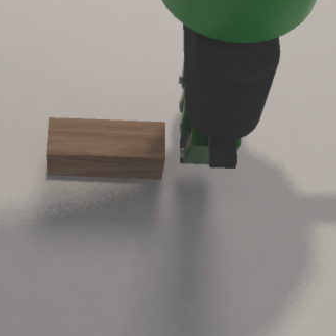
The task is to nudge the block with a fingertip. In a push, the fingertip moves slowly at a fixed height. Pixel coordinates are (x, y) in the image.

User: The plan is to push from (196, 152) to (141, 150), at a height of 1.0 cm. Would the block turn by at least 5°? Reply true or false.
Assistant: false
